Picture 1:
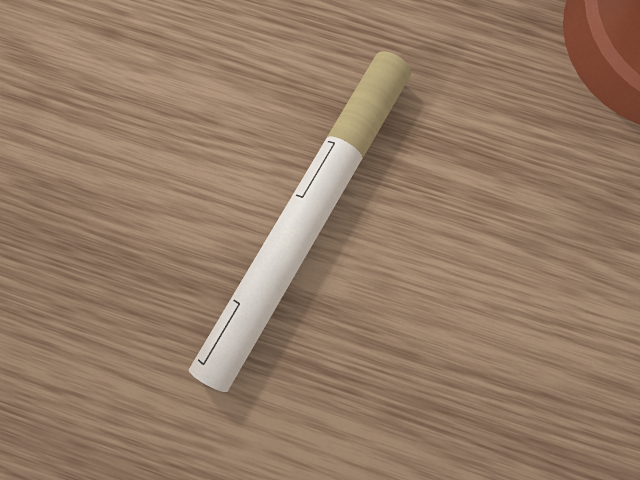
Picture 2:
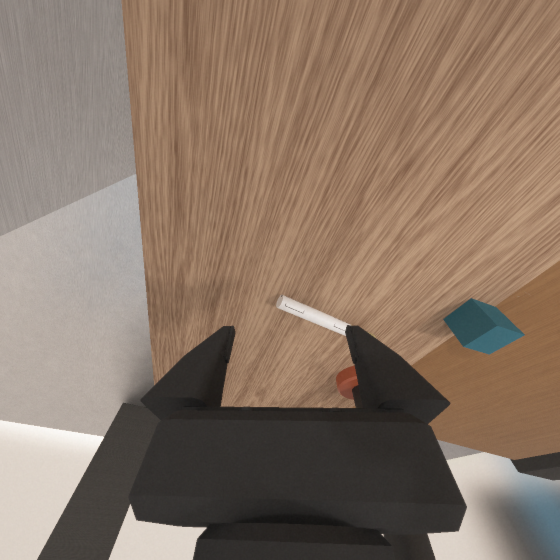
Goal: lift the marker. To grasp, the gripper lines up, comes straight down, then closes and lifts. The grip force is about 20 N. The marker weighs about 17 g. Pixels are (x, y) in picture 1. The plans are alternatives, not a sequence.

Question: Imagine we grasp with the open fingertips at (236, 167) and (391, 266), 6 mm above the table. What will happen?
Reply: It's held firmly, and lifts cleanly.

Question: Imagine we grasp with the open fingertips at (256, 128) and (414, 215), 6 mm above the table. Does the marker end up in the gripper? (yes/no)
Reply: yes

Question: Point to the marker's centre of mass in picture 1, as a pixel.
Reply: (306, 213)

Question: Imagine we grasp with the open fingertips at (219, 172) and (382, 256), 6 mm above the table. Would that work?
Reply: Yes

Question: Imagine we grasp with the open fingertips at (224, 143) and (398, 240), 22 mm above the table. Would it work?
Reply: No

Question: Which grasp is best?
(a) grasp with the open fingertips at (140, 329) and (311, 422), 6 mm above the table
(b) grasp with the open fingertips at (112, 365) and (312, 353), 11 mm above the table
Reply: (a)

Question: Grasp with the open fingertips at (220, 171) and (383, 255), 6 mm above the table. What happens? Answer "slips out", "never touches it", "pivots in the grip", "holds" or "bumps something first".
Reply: holds

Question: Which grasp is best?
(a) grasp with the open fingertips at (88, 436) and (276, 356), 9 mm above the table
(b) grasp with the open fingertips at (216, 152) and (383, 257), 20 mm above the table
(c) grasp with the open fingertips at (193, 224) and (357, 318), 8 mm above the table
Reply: (c)
